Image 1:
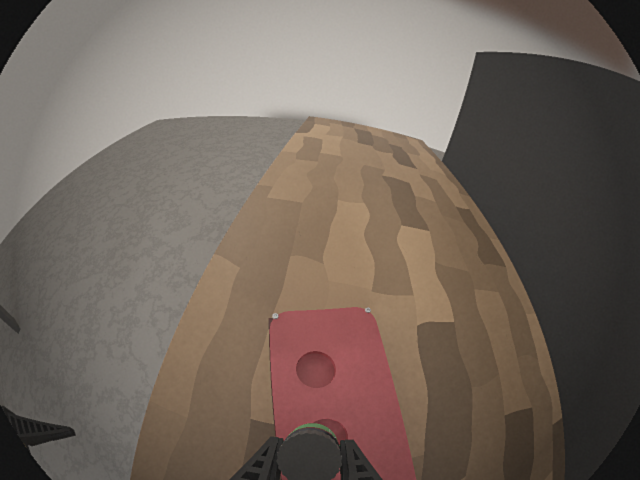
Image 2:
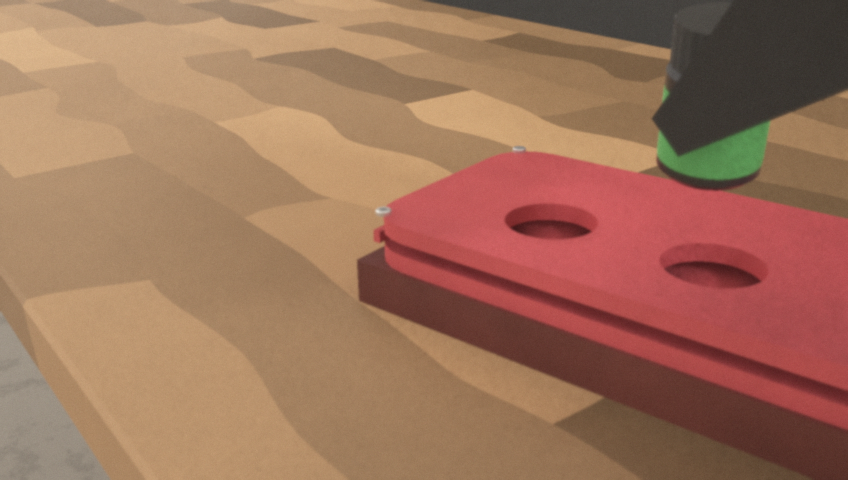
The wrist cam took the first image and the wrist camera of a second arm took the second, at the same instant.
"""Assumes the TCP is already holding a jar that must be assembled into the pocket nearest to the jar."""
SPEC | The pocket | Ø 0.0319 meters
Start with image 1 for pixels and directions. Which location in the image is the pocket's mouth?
(326, 438)

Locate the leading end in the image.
(312, 443)

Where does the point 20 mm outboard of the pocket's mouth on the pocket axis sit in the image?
(331, 439)

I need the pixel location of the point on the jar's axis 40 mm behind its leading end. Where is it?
(309, 459)

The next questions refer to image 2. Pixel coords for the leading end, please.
(707, 169)

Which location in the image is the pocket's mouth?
(713, 264)

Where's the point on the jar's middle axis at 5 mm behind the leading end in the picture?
(709, 153)

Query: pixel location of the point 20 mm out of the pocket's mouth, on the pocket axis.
(721, 203)

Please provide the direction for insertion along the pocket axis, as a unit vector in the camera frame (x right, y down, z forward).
[0.02, 0.91, 0.41]

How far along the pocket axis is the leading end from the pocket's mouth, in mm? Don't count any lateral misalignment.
34.5 mm

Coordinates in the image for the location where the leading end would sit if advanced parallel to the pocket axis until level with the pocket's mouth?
(693, 279)

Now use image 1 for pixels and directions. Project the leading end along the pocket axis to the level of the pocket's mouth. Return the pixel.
(308, 439)

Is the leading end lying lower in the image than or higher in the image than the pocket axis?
Lower

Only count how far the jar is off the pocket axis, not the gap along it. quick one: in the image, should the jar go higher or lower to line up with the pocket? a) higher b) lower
a

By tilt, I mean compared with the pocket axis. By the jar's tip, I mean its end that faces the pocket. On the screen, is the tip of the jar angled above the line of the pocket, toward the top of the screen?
Yes

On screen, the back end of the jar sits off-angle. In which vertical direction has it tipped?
Down

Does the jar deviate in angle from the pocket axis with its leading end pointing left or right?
Right

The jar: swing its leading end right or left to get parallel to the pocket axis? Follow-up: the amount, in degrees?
Left, 7°

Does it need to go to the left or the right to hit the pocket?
right
